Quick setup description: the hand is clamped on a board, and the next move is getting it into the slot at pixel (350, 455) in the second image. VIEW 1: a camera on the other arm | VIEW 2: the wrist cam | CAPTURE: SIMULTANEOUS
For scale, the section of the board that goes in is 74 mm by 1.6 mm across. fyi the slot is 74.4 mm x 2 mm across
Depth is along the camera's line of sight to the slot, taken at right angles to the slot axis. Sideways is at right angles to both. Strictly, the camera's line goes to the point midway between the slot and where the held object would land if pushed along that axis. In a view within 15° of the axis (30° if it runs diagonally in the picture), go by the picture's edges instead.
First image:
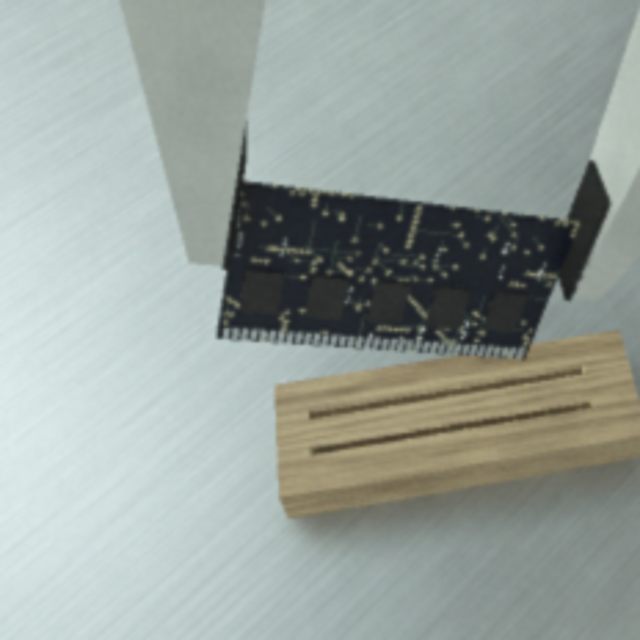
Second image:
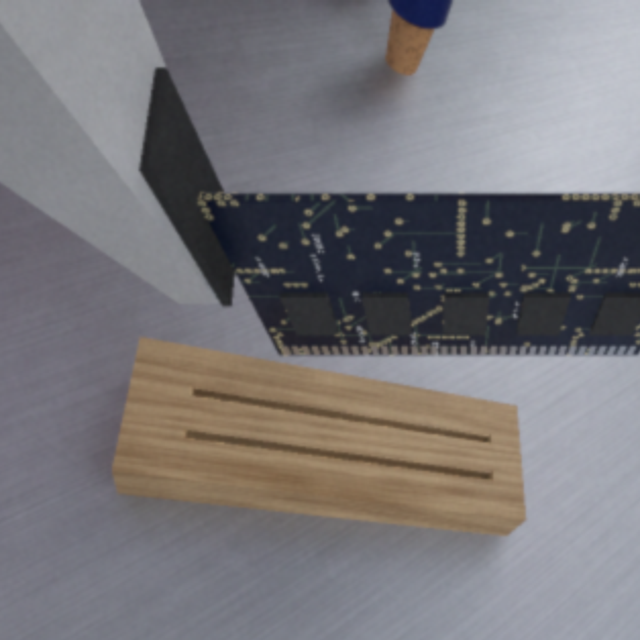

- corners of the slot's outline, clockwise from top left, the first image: (315, 411), (578, 368), (579, 373), (315, 417)
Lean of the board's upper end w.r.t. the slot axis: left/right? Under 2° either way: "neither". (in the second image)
left
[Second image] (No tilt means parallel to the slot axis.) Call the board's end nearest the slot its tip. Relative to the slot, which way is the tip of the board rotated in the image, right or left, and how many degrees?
Right, 15 degrees
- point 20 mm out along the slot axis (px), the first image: (442, 350)
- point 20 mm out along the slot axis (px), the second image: (369, 413)
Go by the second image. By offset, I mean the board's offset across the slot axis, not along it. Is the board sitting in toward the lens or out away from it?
out
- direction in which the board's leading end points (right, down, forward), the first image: [-0.32, 0.72, 0.61]
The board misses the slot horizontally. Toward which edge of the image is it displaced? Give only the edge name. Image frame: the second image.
right
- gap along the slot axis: 36 mm
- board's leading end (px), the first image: (378, 348)
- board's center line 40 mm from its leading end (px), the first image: (414, 218)
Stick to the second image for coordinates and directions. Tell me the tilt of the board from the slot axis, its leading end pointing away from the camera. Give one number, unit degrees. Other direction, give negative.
16
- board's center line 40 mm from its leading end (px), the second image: (461, 217)
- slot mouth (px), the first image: (449, 392)
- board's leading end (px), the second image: (458, 352)
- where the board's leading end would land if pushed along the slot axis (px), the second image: (408, 436)
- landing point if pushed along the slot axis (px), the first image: (397, 425)
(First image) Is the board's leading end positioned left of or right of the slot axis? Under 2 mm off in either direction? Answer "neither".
left
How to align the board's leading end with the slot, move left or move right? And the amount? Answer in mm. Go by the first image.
right, 15 mm
